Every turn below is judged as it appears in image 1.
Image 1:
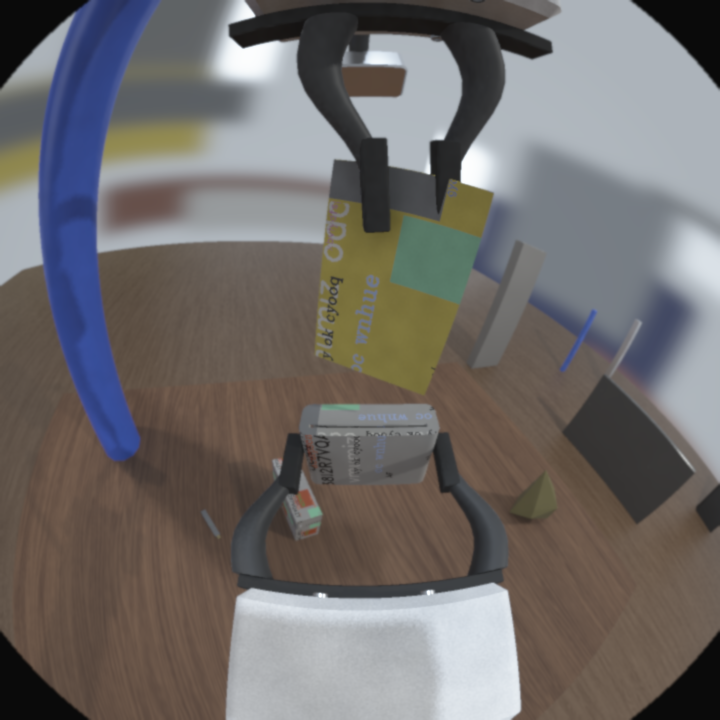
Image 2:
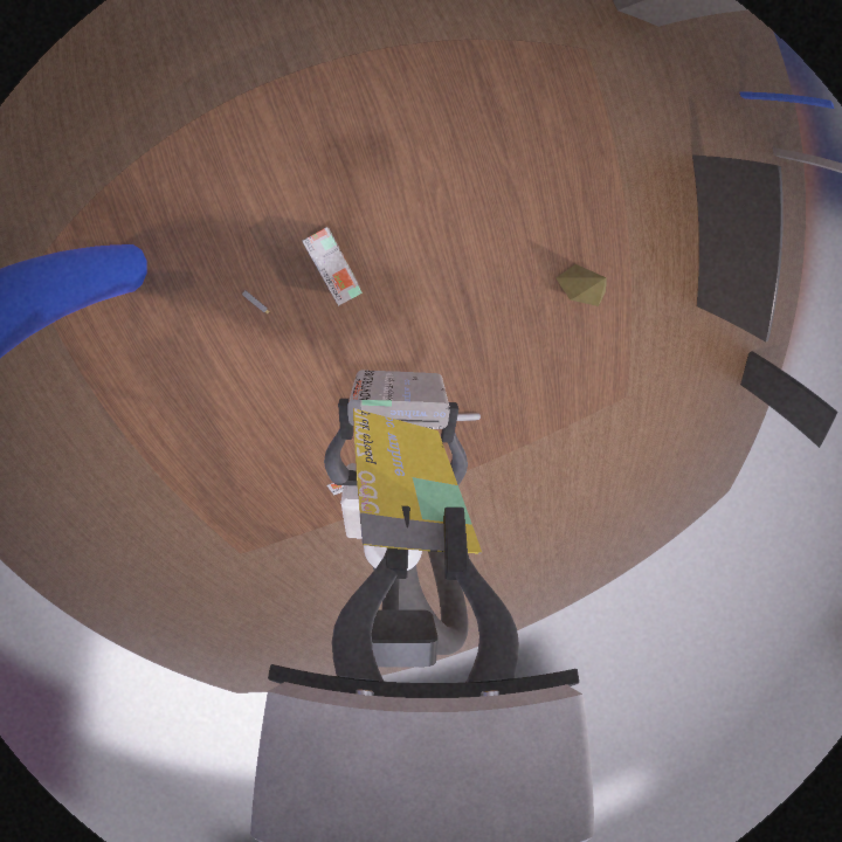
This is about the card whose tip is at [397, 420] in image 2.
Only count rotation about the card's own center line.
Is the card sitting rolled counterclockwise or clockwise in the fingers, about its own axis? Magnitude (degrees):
clockwise, 24°

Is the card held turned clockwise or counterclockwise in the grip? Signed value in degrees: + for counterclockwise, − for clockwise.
-24

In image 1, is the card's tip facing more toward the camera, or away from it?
away
